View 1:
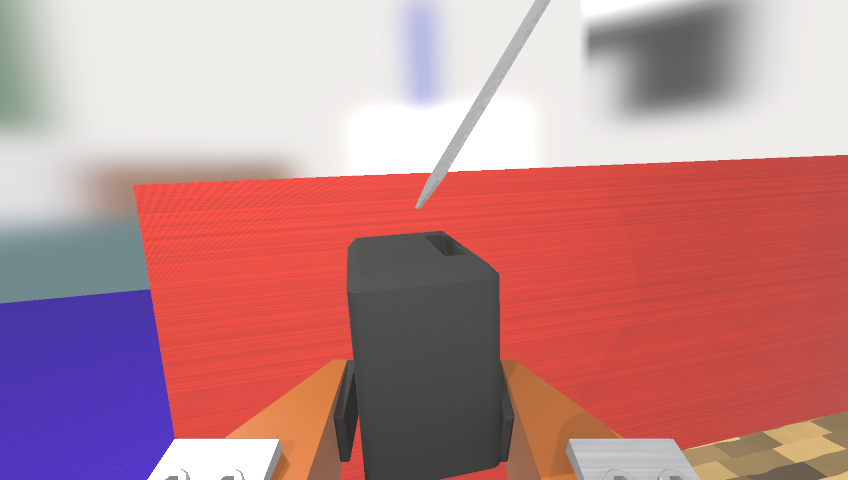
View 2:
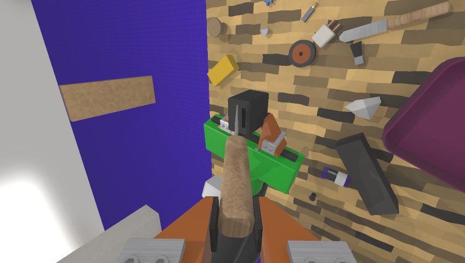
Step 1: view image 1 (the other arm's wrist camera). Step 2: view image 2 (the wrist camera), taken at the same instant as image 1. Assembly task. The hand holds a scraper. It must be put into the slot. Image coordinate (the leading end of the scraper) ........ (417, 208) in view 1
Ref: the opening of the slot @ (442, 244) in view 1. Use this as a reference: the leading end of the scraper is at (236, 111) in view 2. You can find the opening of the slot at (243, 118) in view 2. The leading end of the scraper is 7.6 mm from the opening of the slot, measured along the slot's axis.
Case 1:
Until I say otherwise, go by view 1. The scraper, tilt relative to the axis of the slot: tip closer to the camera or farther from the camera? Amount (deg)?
9 degrees closer
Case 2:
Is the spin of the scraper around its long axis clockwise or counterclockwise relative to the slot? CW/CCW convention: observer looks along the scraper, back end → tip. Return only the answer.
clockwise
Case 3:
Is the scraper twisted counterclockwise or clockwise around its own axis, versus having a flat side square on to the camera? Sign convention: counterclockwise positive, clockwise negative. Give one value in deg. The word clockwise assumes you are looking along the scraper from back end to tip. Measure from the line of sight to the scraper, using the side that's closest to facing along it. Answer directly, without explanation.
7
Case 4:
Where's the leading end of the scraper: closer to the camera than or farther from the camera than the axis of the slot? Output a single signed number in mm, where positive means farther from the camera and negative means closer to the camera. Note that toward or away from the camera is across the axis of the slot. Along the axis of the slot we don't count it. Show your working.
View 1: tip at (417, 208), slot at (442, 244)
View 2: tip at (236, 111), slot at (243, 118)
Let g be the gap along the axis, d the offset away from view 1's camera, and s the offset to the right in view 1
s ≈ -5.8 mm
In view 1 it looks 9.3 mm out along the axis: 0.97 g + 0.22 d + 0.01 s = 9.3
In view 2 it looks 2.8 mm out along the axis: 0.63 g - 0.59 d - 0.51 s = 2.8
Solving: g = 7.7 mm, d = 8.5 mm
Final answer: 8.5
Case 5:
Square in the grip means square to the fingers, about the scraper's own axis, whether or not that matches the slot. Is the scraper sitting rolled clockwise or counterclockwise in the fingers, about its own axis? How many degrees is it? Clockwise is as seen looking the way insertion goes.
5 degrees clockwise
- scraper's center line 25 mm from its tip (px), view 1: (468, 122)
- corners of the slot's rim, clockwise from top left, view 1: (423, 236), (440, 234), (466, 254), (445, 256)
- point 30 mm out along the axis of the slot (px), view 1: (437, 109)
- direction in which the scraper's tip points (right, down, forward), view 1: [-0.52, 0.85, 0.06]
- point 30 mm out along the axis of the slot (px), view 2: (226, 128)
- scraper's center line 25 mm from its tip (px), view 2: (236, 120)
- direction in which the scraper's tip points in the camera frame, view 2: [0.02, -0.43, 0.90]
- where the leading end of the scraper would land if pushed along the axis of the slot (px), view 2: (240, 109)
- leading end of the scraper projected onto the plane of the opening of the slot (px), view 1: (418, 237)
